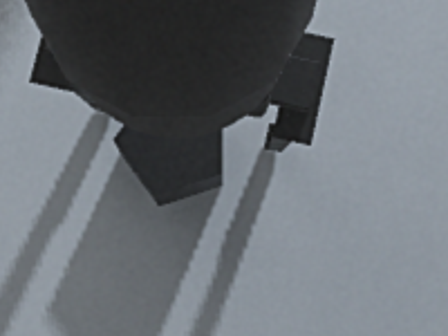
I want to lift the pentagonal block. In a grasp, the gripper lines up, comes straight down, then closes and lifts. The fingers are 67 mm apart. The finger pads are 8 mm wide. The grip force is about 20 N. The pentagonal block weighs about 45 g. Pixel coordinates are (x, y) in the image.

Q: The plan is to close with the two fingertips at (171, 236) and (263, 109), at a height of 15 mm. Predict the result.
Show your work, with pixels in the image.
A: Way in: clear.
The fingers overlap it by 19 mm from their tips.
They only catch its edge, so the first finger pushes it aside.
Answer: A finger catches its edge, and pushes it aside.
